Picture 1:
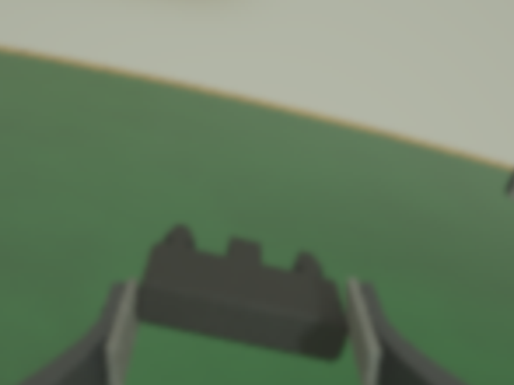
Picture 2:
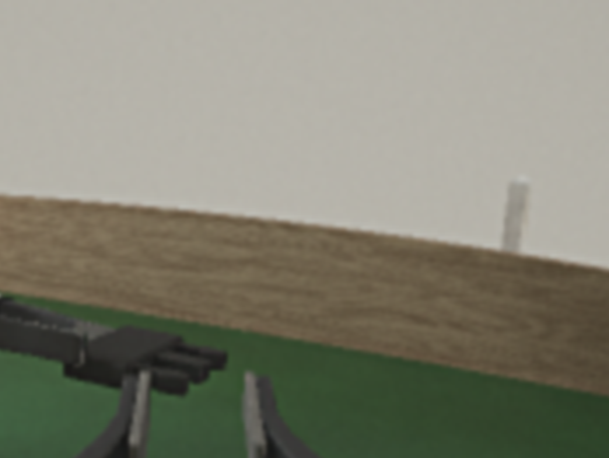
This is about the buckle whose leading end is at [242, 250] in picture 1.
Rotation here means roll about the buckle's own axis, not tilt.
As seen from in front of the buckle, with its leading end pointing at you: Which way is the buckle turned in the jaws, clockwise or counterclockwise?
counterclockwise
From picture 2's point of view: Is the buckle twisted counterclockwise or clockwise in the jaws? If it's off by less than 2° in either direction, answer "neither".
counterclockwise
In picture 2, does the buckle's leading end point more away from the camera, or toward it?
toward
